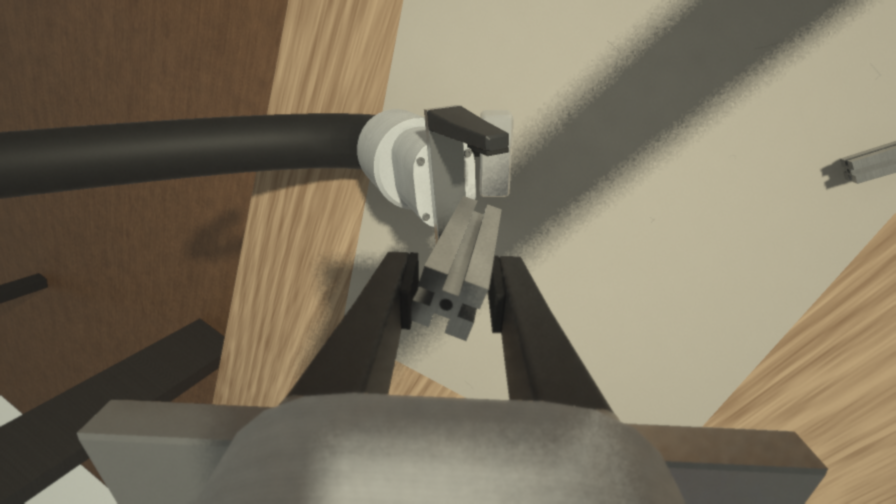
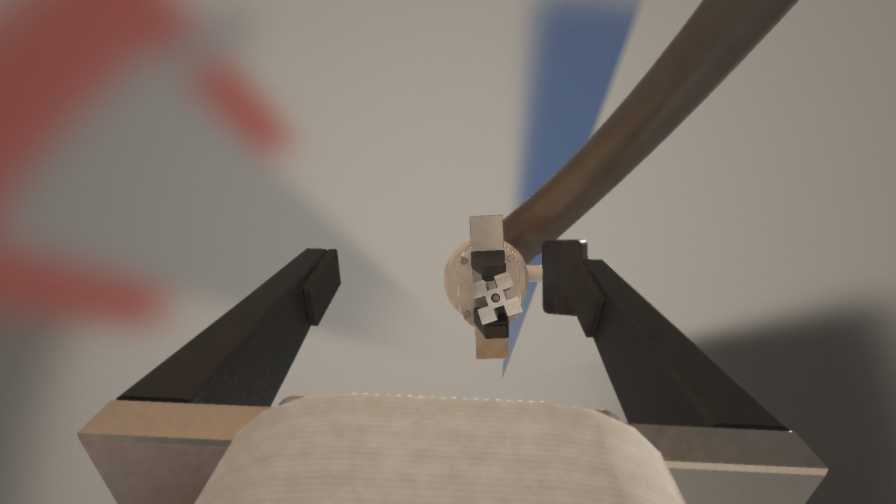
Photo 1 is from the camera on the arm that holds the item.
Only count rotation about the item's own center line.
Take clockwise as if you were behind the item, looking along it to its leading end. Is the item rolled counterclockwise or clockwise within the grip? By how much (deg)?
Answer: 16° clockwise
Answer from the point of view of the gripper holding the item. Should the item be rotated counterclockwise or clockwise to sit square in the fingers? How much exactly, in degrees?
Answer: 16° counterclockwise
